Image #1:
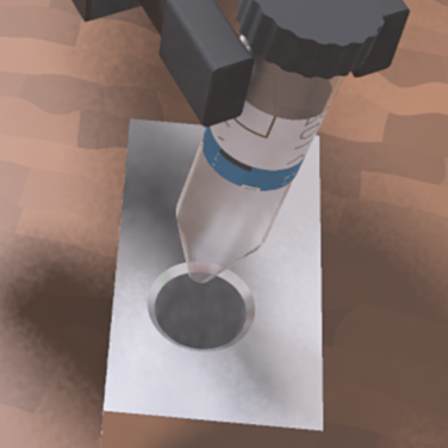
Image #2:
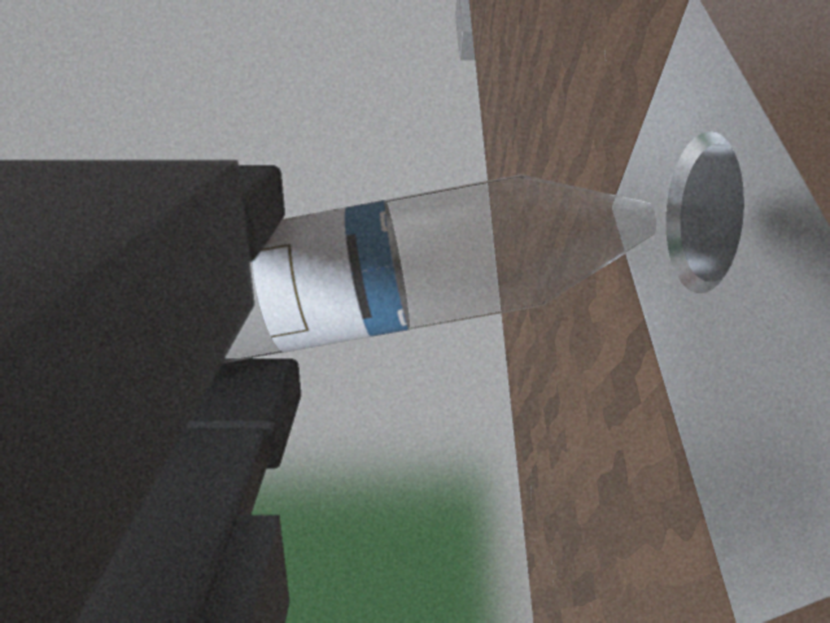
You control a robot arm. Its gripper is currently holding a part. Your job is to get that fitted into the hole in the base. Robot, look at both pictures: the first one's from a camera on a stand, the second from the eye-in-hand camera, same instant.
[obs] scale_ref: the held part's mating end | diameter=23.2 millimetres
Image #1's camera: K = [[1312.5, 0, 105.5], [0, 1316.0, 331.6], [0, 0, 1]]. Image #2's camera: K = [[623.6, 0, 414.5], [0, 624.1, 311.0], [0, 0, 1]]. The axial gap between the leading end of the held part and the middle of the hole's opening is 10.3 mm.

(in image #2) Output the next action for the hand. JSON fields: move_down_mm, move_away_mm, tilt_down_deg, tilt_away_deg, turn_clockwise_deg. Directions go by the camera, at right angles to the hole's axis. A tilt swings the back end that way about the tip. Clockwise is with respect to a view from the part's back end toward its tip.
{"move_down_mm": -0.8, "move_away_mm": 3.1, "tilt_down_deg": -10, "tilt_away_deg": -3, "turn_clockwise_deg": 0}
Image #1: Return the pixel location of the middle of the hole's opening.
(201, 305)
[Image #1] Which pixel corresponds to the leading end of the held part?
(199, 274)
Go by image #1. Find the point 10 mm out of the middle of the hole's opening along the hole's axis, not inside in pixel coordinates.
(205, 283)
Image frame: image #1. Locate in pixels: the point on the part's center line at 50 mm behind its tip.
(258, 135)
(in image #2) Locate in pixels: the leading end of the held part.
(649, 219)
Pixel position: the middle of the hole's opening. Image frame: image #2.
(700, 214)
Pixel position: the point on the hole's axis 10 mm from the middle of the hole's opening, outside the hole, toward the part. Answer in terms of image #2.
(644, 214)
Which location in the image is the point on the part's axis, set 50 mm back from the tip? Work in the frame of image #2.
(366, 271)
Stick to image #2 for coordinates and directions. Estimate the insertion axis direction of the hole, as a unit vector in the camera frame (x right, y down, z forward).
[1.00, -0.01, 0.03]
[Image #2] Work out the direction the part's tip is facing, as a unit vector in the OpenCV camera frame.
[0.98, -0.18, -0.05]
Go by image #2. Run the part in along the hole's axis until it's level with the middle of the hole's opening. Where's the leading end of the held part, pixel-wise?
(708, 218)
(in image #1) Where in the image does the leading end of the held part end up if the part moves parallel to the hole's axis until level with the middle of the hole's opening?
(195, 296)
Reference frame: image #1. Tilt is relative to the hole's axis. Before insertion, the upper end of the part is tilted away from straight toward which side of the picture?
Right
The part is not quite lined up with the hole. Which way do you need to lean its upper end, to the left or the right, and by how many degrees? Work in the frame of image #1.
To the left, 8°
